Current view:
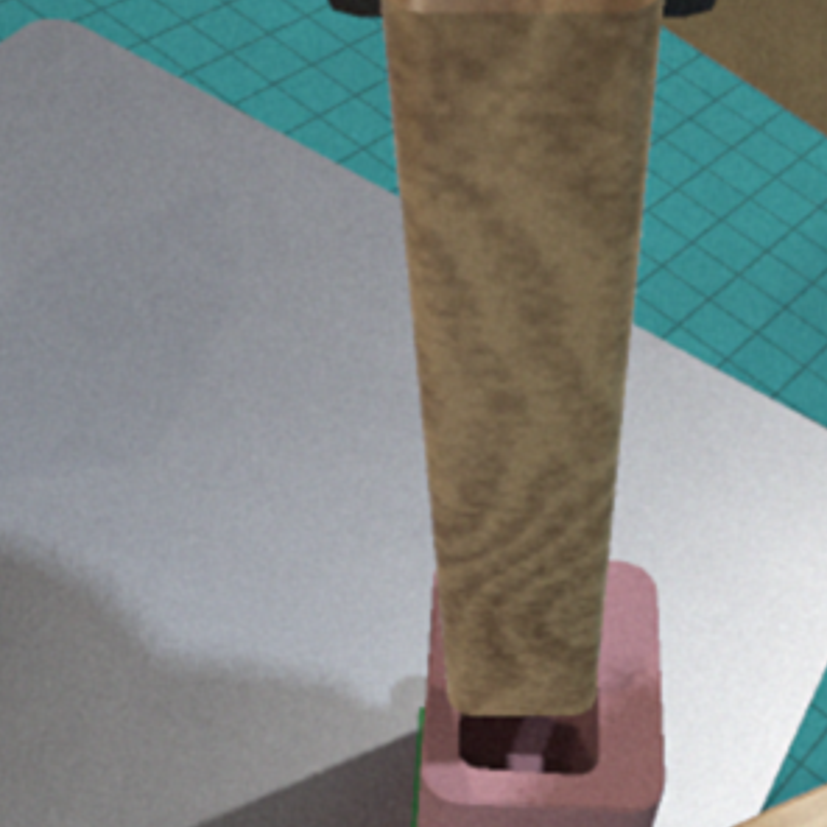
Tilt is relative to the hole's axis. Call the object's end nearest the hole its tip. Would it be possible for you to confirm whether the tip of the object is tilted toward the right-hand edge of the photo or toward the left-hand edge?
It is tilted toward the right-hand edge.

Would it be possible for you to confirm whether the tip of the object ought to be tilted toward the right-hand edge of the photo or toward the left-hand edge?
It ought to be tilted toward the left-hand edge.

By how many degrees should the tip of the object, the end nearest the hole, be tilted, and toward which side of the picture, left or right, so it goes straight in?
3.6° to the left

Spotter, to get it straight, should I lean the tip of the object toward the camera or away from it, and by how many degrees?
Toward the camera, 10.0°

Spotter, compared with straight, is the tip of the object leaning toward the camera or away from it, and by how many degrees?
Away from the camera, 10.0°

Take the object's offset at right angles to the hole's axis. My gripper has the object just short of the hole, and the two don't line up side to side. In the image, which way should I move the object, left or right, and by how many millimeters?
Right, 2.7 mm

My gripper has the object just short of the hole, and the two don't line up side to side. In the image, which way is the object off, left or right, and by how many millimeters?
Left, 2.7 mm

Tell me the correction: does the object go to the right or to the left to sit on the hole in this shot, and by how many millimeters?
To the right, 2.7 millimeters
